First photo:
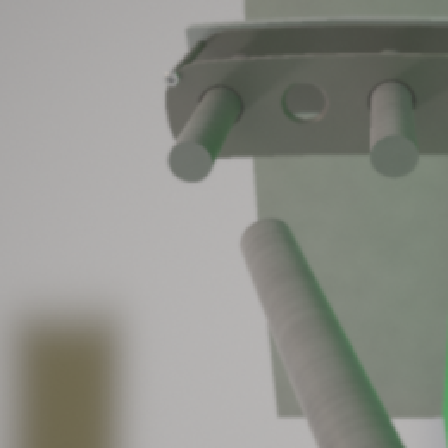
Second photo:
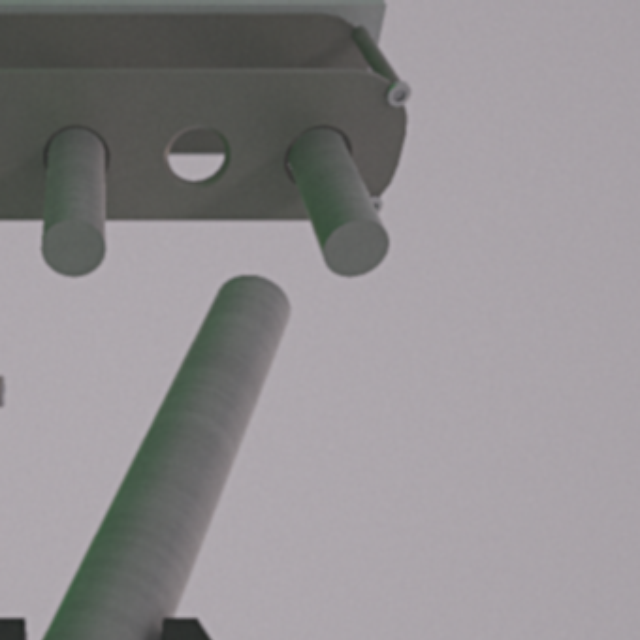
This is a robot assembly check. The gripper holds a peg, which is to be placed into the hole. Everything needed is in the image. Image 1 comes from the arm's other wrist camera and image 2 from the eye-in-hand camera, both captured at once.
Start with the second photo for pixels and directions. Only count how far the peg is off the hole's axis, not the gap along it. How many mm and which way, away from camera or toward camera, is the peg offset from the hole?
7.3 mm toward the camera.

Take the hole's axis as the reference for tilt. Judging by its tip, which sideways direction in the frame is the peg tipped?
Right

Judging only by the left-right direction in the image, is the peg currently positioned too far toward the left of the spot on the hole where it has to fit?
No

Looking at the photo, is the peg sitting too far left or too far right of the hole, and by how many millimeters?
Too far right, 5.6 mm

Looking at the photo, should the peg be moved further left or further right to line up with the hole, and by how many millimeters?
Further left, 5.6 mm
